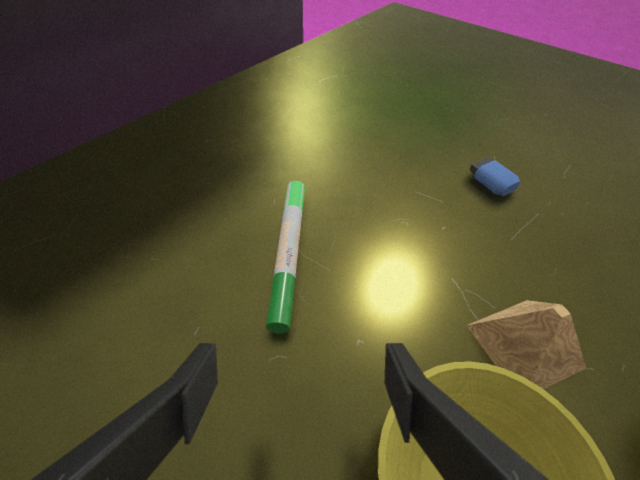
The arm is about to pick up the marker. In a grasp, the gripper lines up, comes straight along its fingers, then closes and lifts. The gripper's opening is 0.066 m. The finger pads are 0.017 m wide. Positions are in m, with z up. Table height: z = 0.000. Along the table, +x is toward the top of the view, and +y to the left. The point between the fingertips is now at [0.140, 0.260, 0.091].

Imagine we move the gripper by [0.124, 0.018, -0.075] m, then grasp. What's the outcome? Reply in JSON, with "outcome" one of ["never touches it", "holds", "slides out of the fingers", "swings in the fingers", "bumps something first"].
{"outcome": "holds"}

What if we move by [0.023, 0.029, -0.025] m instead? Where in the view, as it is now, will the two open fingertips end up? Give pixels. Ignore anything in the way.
[177, 335] and [313, 335]

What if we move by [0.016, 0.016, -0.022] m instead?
[199, 346] and [340, 346]

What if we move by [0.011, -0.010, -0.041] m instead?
[257, 373] and [389, 373]

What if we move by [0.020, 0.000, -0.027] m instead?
[236, 344] and [371, 343]
